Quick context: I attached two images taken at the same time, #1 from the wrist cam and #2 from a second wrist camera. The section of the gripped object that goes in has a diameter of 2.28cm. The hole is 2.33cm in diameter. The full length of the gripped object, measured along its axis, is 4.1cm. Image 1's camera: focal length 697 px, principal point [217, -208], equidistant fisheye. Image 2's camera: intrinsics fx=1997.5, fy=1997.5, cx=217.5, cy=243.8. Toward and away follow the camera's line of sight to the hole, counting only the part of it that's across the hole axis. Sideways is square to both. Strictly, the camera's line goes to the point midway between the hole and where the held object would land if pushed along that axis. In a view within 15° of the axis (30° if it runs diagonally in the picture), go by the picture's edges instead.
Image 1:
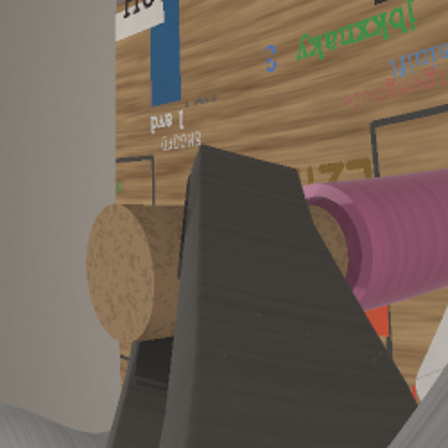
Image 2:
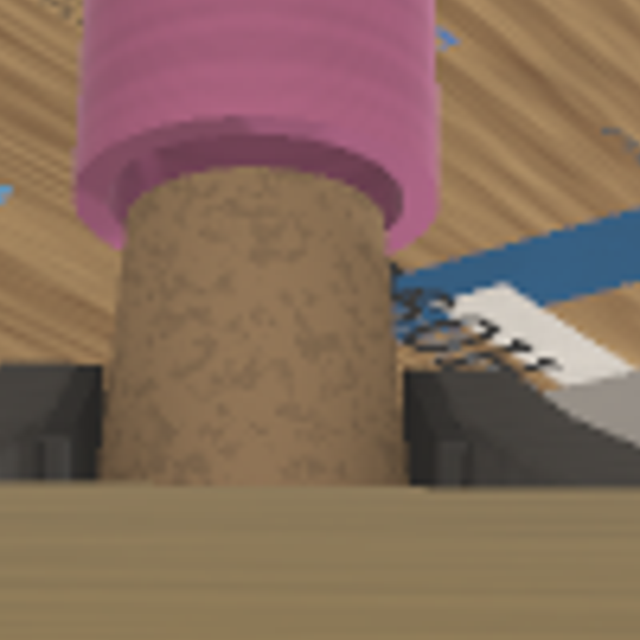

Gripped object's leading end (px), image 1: [311, 253]
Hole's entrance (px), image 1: [318, 252]
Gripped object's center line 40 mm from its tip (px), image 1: [124, 273]
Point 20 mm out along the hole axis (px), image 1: [235, 263]
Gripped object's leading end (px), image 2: [255, 226]
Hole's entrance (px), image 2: [255, 204]
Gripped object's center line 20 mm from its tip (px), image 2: [252, 471]
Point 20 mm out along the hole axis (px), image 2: [251, 446]
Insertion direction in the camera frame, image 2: [0.02, -0.91, 0.42]
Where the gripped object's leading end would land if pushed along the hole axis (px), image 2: [255, 203]
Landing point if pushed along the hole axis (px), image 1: [318, 252]

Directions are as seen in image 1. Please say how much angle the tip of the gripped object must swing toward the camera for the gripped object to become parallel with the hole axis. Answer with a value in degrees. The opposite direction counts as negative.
-0.3

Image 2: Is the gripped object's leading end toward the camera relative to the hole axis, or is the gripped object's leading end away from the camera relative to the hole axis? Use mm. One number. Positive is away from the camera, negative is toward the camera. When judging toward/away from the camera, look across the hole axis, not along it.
-0.1

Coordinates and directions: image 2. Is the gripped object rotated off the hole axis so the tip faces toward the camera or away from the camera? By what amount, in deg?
0.0°

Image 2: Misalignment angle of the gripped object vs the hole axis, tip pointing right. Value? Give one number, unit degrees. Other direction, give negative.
-0.4
